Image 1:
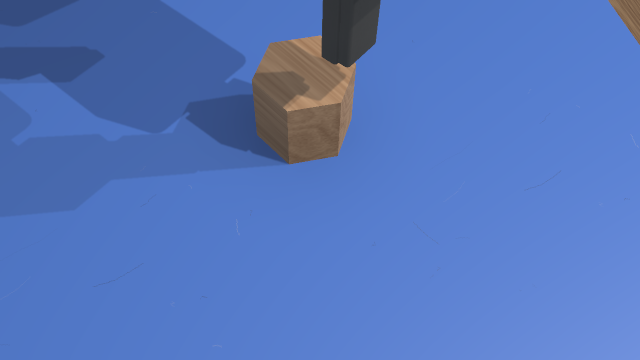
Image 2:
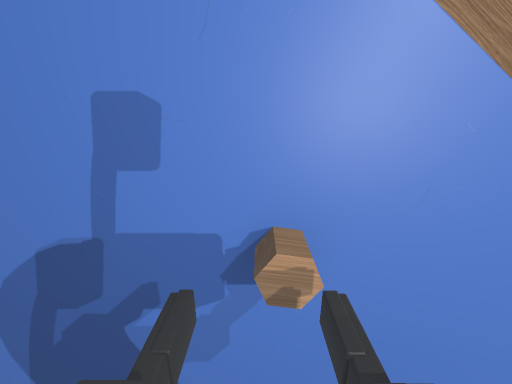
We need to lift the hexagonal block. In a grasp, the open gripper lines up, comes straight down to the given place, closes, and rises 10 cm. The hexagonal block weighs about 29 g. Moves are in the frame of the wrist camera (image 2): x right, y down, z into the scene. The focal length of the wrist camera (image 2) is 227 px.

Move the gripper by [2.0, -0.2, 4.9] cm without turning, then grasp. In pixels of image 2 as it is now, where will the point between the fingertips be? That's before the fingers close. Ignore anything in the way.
[284, 270]

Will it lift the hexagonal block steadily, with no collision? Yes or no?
Yes

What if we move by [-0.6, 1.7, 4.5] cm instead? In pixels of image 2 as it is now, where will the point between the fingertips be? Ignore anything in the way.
[248, 298]
